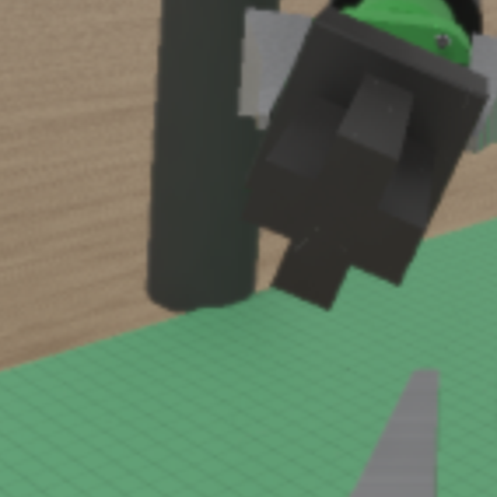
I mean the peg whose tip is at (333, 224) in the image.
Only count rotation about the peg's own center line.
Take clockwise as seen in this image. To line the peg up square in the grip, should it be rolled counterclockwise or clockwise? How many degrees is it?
counterclockwise, 18 degrees
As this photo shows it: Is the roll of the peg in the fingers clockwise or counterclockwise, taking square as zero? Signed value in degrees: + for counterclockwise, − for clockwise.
-18
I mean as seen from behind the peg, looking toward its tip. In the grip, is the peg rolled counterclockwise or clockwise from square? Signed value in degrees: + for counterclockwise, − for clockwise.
18
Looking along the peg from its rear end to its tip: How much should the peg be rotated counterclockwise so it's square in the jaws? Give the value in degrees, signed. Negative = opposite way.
-18
